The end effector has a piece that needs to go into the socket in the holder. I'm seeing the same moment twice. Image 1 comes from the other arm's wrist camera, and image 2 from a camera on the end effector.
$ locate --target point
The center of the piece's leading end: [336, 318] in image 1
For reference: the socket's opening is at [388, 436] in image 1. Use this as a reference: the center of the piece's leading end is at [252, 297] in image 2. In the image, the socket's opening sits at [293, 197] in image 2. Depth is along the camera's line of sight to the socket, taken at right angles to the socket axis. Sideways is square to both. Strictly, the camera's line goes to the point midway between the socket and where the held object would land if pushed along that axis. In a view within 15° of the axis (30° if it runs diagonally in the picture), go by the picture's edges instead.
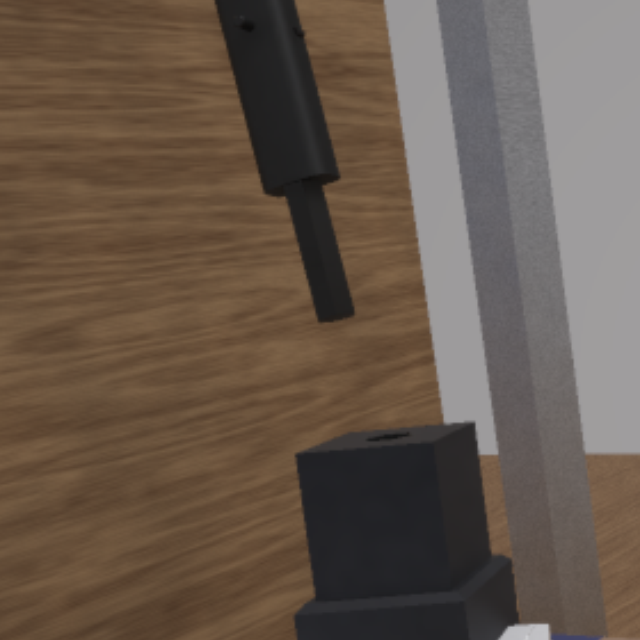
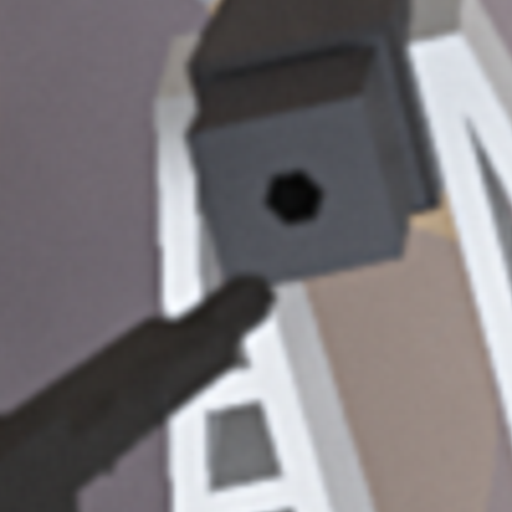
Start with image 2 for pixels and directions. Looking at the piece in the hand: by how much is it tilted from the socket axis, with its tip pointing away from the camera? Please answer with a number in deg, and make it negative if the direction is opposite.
1

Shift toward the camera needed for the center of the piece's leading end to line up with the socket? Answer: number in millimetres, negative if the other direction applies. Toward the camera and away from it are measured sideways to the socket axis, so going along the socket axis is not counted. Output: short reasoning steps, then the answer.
Image 2: tip at [252, 297], socket at [293, 197]
Image 1: tip at [336, 318], socket at [388, 436]
Let g be the gap along the axis, d the offset away from image 2's camera, and s the offset to the right in image 2
s ≈ -0.5 mm
In image 2 it looks 7.0 mm out along the axis: 0.32 g + 0.95 d = 7.0
In image 1 it looks 11.4 mm out along the axis: 0.99 g - 0.07 d - 0.1 s = 11.4
Solving: g = 11.7 mm, d = 3.4 mm
Answer: 3.4

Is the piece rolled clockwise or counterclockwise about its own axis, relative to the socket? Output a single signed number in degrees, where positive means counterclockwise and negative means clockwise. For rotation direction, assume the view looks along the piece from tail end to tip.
-7

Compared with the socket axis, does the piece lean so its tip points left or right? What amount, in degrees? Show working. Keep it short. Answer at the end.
Tip at [252, 297]
30 mm back along its center line: [80, 423]
If it were straight, that would be at [190, 478]
The difference has a component of 122.4 px left
At about 18.0 px/mm, that's 122.4 / 18.0 = 6.8 mm
Its tail end leans asin(6.8 / 30) = 13° that way, so its tip points right
Answer: Right, 13°
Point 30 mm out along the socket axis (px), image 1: [345, 114]
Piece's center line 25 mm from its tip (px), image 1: [269, 56]
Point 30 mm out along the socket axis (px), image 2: [242, 351]
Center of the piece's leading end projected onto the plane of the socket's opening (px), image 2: [271, 240]
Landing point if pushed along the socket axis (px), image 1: [354, 443]

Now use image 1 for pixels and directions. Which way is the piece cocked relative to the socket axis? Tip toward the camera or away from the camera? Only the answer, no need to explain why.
Toward

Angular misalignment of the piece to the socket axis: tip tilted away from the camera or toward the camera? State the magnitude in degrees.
Toward, 12°

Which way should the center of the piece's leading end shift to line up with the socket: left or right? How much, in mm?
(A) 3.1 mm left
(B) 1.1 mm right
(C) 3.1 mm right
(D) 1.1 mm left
C
